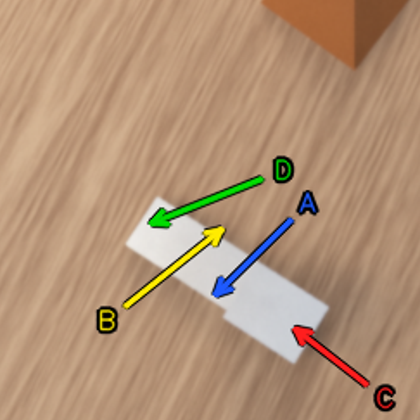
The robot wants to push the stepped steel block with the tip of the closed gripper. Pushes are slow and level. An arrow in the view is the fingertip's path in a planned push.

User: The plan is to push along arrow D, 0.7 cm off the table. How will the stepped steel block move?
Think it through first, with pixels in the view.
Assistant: The push goes from [260, 179] to [152, 222].
In the view, it goes mostly left.
The center of mass is at [251, 292].
The push's line passes above the center of mass.
Pushing left, above the center of mass, turns it counterclockwise.
Answer: It slides, and turns counterclockwise by about 20° (seen from above).
